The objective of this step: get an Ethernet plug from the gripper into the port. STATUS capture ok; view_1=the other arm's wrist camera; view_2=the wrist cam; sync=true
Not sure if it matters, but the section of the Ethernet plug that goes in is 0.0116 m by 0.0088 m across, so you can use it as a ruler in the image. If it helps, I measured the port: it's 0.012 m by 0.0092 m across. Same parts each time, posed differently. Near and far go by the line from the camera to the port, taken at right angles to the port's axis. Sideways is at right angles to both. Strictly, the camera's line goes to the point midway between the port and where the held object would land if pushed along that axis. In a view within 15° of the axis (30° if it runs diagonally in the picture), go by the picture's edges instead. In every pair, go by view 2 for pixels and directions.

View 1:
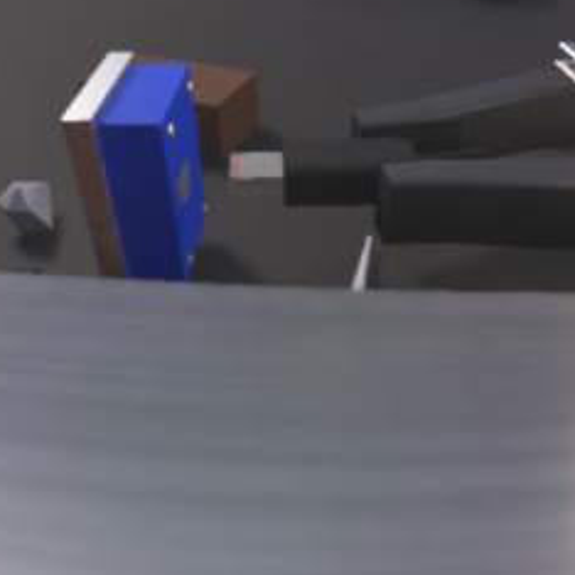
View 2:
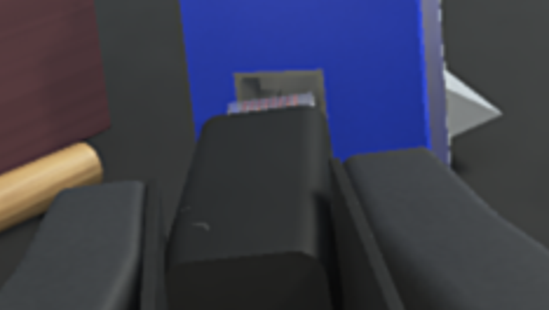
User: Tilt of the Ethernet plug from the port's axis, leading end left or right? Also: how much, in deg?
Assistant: 6° left
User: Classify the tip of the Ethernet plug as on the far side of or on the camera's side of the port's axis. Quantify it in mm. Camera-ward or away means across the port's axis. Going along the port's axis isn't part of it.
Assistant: 2.0 mm to the camera's side

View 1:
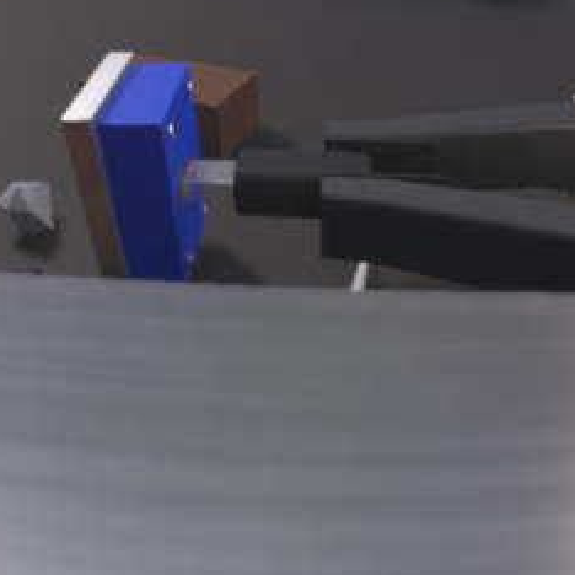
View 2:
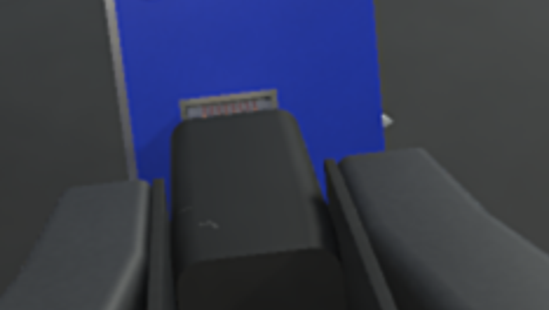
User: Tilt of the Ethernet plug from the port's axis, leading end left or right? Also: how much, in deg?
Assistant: 0°
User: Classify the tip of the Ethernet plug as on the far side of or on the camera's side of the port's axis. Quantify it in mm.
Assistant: 0.0 mm

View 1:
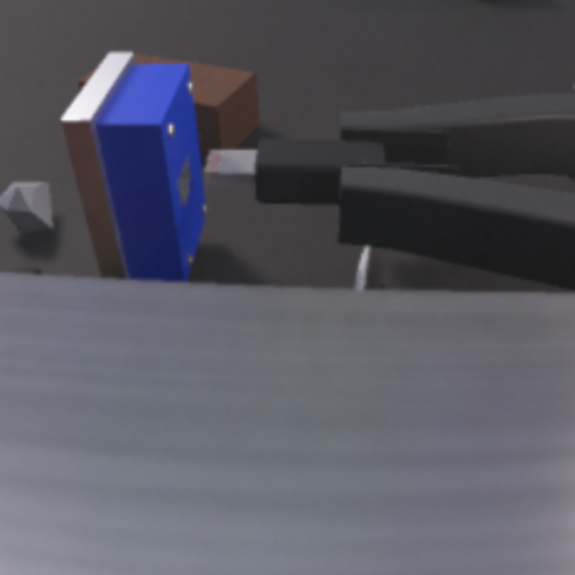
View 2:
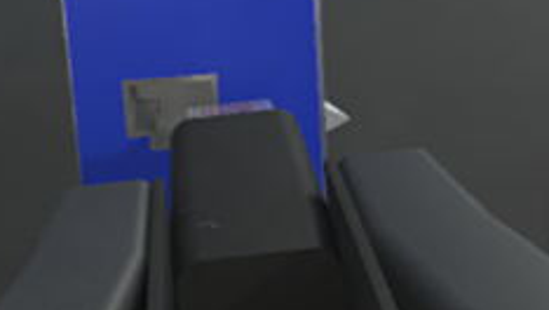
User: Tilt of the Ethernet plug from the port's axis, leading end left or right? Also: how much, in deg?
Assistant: 1° left
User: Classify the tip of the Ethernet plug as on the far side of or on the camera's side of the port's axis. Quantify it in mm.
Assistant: 1.4 mm to the far side

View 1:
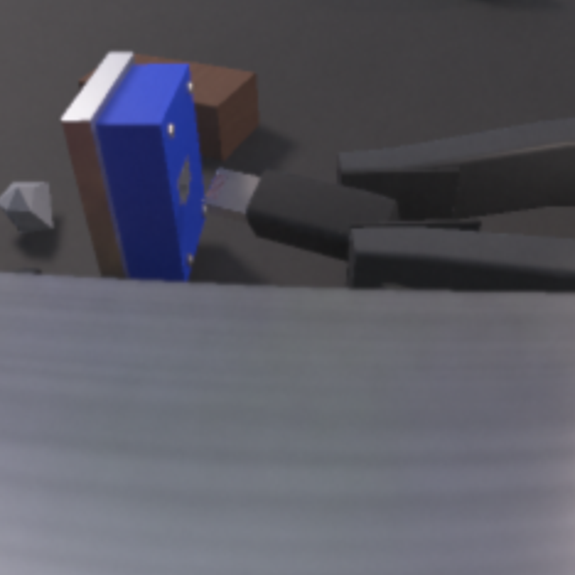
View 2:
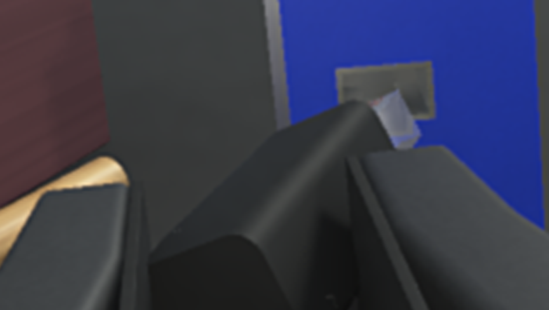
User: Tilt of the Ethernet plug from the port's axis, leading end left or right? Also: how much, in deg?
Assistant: 20° right
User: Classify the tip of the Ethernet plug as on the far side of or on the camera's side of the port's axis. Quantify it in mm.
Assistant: 1.1 mm to the far side
